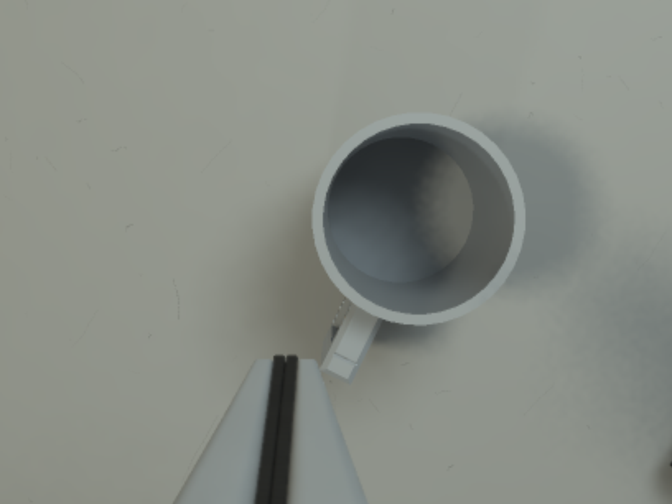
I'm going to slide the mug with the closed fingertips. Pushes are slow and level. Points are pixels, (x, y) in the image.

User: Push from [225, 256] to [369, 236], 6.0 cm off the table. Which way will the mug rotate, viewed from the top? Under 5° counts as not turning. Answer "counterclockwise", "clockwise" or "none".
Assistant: none
